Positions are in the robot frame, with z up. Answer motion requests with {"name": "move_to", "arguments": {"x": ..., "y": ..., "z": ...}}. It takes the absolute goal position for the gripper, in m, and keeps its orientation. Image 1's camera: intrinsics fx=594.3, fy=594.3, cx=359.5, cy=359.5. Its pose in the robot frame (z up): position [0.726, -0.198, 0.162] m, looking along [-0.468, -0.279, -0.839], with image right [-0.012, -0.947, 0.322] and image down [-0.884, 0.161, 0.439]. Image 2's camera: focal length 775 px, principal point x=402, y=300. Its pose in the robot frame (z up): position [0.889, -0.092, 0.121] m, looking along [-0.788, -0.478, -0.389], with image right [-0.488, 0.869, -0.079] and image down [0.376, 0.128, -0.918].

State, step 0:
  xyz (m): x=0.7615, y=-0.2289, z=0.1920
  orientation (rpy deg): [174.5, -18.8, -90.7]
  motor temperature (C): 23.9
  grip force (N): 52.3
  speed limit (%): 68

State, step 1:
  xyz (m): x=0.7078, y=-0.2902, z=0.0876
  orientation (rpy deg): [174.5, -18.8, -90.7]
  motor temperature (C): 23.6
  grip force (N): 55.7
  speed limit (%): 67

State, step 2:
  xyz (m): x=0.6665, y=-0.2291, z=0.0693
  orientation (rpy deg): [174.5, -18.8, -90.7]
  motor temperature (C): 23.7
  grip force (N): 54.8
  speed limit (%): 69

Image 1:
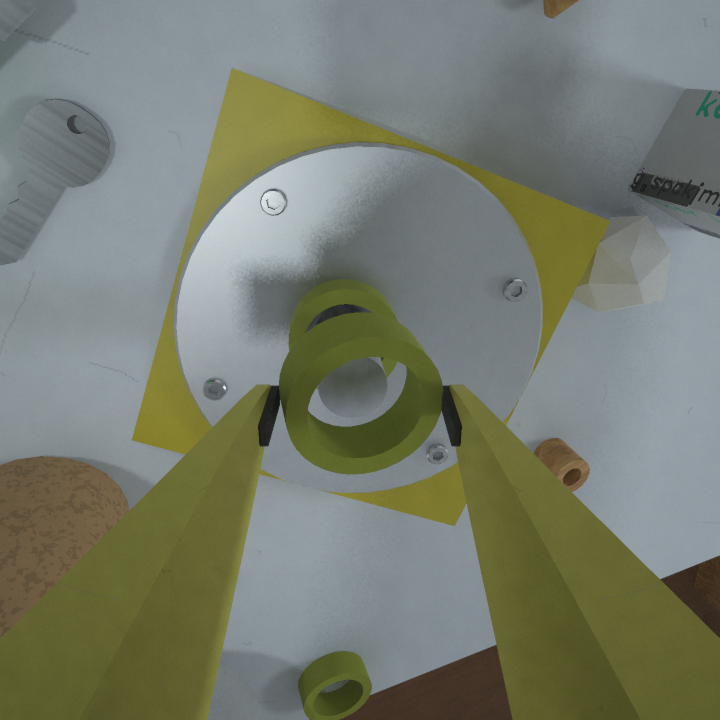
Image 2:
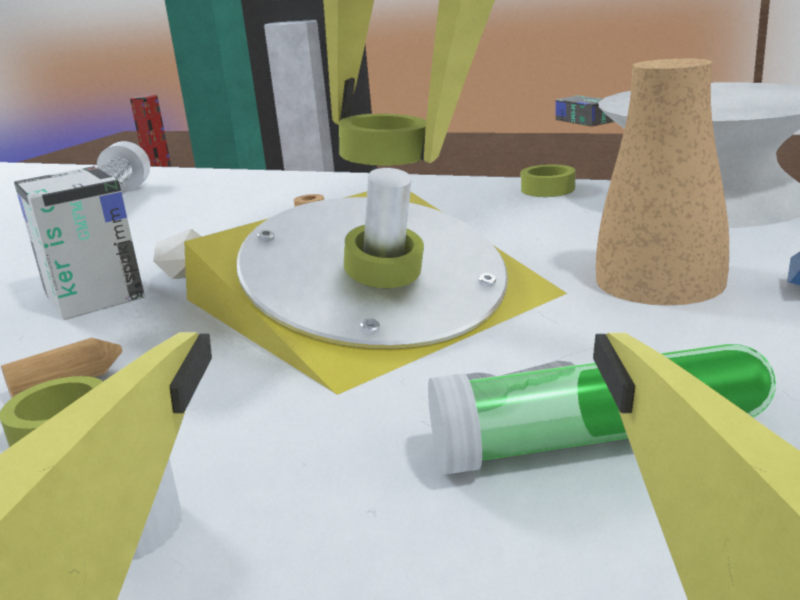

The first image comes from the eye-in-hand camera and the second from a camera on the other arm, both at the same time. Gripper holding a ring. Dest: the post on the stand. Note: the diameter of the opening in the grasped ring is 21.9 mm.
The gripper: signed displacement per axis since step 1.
x=-0.0413, y=0.0611, z=-0.0183
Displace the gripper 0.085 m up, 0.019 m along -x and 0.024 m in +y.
{"name": "move_to", "arguments": {"x": 0.6475, "y": -0.2051, "z": 0.1543}}
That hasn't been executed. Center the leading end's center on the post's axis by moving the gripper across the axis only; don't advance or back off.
{"name": "move_to", "arguments": {"x": 0.6599, "y": -0.2294, "z": 0.0701}}
